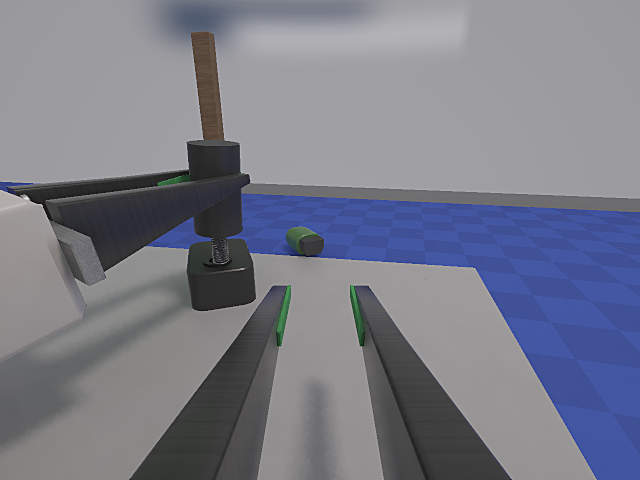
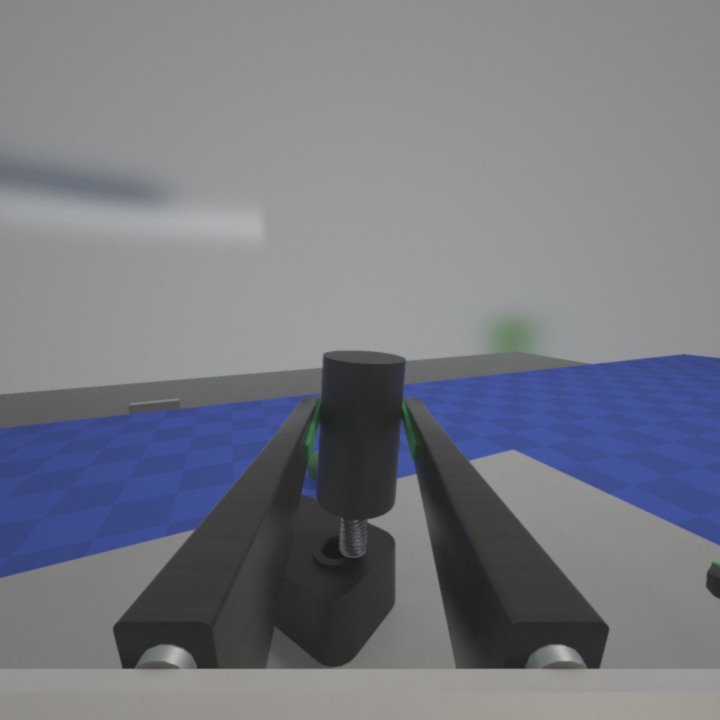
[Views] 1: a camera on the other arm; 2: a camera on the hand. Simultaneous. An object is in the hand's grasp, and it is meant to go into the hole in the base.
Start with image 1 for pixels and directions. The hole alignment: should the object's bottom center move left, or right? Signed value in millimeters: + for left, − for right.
2
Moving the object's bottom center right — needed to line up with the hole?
no
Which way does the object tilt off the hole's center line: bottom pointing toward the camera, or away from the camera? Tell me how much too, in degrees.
away, 3°
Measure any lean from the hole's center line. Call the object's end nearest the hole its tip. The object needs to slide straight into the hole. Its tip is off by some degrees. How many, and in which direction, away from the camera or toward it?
3 degrees, away from the camera.
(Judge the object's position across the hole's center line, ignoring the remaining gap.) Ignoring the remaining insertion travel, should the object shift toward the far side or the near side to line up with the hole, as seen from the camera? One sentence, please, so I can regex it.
It should shift toward the far side.
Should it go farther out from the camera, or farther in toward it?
Farther out from the camera, 6 mm.
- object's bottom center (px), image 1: (220, 261)
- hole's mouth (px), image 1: (217, 258)
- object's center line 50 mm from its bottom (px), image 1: (216, 183)
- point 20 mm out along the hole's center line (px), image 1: (213, 229)
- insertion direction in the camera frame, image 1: [0.01, 0.94, 0.34]
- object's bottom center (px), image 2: (352, 549)
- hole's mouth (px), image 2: (336, 547)
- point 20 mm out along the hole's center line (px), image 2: (335, 497)
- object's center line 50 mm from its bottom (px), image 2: (360, 420)
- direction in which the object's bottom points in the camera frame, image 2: [-0.06, 0.99, 0.15]
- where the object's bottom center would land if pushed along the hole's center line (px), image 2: (352, 550)
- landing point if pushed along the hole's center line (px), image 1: (221, 262)
